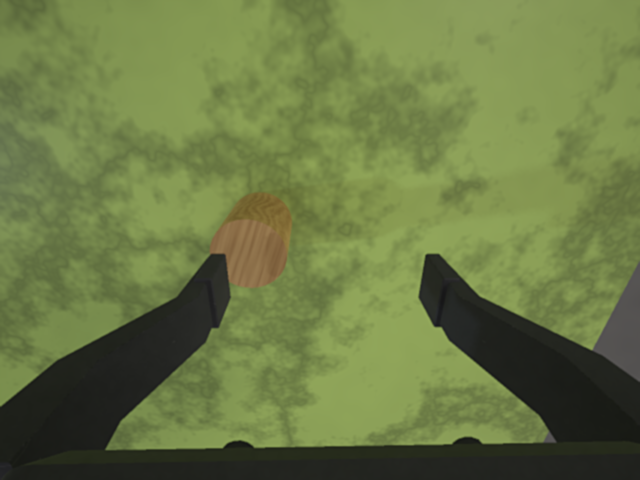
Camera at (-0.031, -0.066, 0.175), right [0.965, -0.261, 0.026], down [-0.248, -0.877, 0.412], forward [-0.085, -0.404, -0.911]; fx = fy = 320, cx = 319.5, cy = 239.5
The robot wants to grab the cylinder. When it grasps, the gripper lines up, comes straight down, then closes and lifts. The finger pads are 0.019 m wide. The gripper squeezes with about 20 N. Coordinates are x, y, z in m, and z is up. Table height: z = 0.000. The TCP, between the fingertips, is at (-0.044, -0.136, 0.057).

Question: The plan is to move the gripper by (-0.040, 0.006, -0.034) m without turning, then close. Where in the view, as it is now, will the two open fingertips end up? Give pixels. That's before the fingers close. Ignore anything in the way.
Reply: (167, 251) and (325, 251)

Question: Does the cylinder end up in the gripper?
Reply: Yes.

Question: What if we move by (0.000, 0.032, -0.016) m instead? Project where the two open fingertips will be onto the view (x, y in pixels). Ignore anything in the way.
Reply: (209, 194) and (399, 195)

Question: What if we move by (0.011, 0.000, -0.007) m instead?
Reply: (256, 262) and (441, 262)

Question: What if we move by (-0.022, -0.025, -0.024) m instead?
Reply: (217, 302) and (371, 301)

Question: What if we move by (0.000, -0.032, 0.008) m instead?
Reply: (252, 346) and (436, 344)
